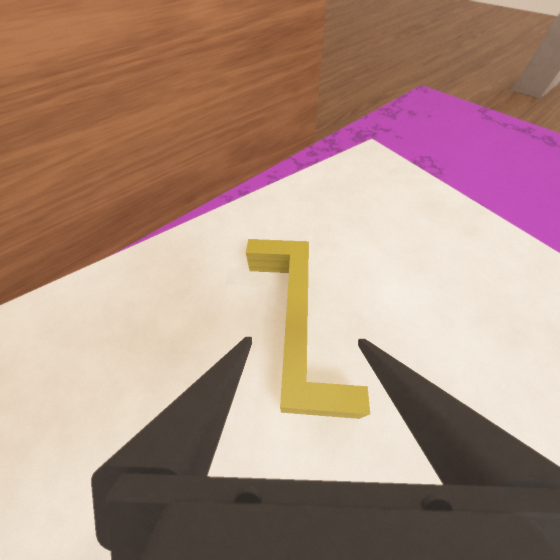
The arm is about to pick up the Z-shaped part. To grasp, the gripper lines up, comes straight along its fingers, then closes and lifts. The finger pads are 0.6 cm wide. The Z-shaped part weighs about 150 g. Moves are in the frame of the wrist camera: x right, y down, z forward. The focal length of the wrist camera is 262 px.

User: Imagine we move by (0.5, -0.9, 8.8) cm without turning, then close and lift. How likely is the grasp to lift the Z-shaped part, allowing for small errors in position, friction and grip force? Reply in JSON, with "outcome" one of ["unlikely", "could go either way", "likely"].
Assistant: {"outcome": "likely"}
